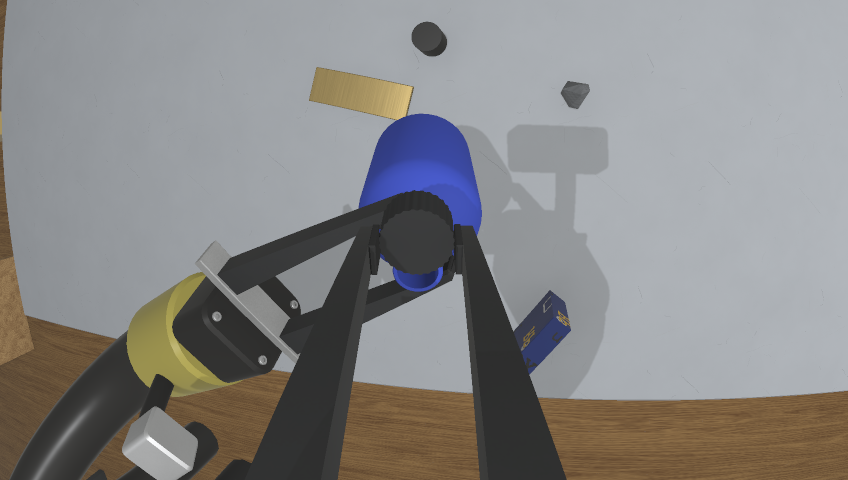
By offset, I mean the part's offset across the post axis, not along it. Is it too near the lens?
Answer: Yes
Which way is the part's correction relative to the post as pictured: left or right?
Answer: Right
